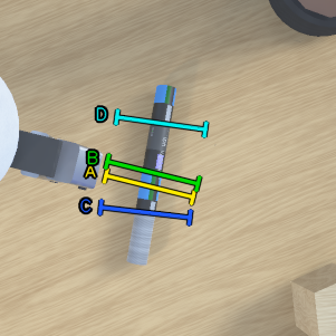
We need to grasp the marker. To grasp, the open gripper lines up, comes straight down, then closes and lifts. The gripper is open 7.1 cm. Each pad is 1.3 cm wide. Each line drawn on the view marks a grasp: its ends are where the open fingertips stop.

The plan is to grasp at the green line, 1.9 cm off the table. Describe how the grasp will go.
The fingers miss it, and close on air.
